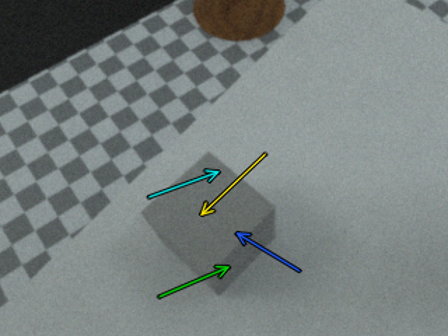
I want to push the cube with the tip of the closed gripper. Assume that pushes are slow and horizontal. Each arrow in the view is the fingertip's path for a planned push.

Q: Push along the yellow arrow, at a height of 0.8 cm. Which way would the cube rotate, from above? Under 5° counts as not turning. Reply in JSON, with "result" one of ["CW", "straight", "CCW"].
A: {"result": "CCW"}
